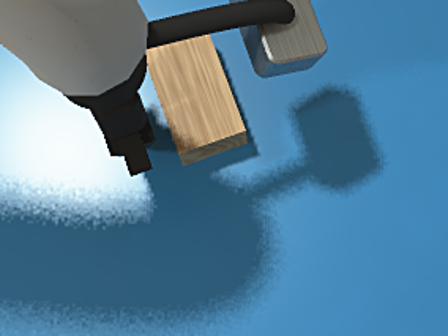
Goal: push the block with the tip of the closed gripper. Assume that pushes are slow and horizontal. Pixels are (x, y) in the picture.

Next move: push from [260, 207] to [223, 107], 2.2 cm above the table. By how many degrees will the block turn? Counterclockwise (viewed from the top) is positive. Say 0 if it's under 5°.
14
